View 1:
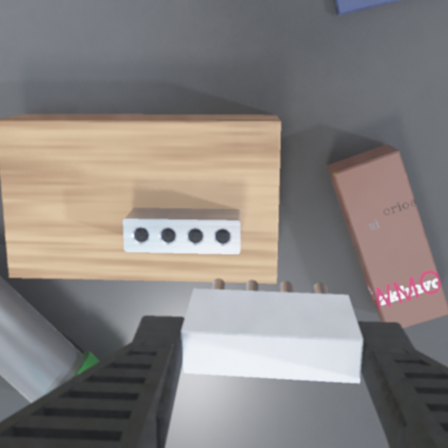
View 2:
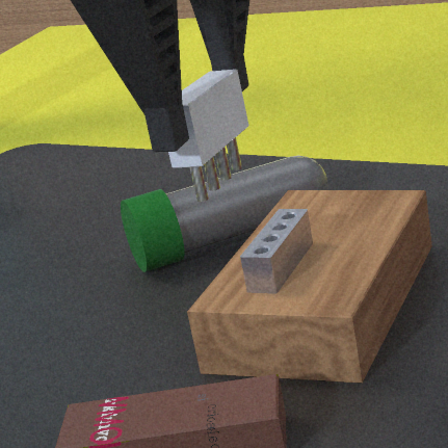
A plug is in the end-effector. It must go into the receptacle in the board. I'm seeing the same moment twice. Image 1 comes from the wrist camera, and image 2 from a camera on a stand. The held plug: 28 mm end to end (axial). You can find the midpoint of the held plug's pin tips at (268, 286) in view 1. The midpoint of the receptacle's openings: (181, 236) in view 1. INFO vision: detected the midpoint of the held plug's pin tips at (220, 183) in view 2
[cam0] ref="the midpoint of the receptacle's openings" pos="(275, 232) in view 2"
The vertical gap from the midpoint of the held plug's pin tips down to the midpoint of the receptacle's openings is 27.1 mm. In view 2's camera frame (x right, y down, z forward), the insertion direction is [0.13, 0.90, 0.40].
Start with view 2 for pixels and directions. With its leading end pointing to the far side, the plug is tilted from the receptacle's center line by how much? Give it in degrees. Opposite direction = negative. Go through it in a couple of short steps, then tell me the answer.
If it were straight, the plug would be seen about 69° from end-on
It's seen about 72° from end-on
Its tail end leans 72 - 69 = 3° to the far side, so its leading end points to the near side
Final answer: -3
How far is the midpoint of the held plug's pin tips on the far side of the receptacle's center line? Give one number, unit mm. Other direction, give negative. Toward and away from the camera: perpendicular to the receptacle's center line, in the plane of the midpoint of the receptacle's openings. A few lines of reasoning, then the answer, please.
View 2: leading end at (220, 183), receptacle at (275, 232)
View 1: leading end at (268, 286), receptacle at (181, 236)
Let g be the gap along the axis, d the offset away from view 2's camera, and s the offset to the right in view 2
s ≈ -13.2 mm
In view 2 it looks 16.2 mm out along the axis: 0.91 g + 0.41 d + 0.01 s = 16.2
In view 1 it looks 23.7 mm across the axis (right is positive): -0.69 d - 0.72 s = 23.7
Solving: g = 27.2 mm, d = -20.6 mm
Final answer: -20.6
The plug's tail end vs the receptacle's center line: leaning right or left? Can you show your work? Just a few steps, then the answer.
Leading end at (220, 183)
20 mm back along its center line: (205, 116)
If it were straight, that would be at (207, 117)
The difference has a component of 2.0 px left
At about 3.64 px/mm, that's 2.0 / 3.64 = 0.5 mm
Its tail end leans asin(0.5 / 20) = 1° that way, so its leading end points right
Final answer: Left
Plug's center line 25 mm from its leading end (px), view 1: (269, 346)
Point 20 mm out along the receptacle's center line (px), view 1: (172, 261)
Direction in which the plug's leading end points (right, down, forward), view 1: [0.10, -0.25, 0.96]
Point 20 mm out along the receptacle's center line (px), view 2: (264, 172)
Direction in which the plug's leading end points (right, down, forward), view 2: [0.17, 0.92, 0.35]
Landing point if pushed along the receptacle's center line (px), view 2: (237, 268)
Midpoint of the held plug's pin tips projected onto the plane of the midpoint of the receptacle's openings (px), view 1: (264, 247)
